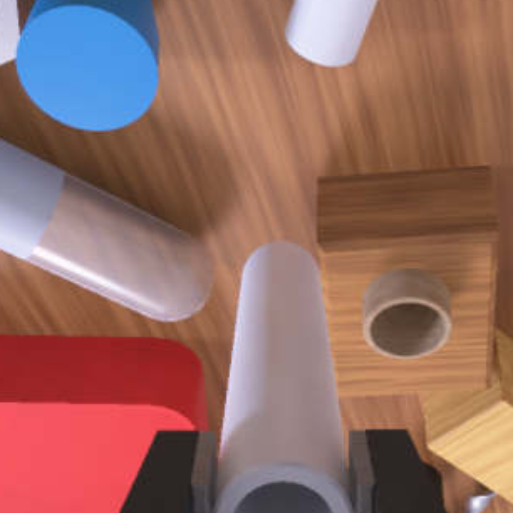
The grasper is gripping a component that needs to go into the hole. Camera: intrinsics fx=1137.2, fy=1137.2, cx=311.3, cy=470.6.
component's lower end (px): [281, 280]
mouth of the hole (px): [407, 329]
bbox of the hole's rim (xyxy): [369, 302, 445, 356]
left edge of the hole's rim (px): [369, 330]
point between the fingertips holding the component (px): [282, 488]
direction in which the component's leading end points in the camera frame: [-0.03, -0.39, 0.92]
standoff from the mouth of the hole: 23 mm
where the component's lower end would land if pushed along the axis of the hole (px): [283, 216]
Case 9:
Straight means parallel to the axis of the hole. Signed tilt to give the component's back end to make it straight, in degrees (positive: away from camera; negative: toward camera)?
+29°
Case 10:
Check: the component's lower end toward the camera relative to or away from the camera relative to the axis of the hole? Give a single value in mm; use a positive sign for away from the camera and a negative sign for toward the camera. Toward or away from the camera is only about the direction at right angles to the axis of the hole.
-40
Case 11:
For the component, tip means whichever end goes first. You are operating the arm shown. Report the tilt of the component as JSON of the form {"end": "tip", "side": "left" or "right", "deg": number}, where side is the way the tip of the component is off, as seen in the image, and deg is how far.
{"end": "tip", "side": "left", "deg": 3}
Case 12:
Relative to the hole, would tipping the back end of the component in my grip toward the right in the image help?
No
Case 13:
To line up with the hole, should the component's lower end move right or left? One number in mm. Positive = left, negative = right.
-32
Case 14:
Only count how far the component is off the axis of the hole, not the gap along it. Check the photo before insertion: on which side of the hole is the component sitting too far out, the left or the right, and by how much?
The left, 32 mm
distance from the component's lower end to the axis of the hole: 51 mm
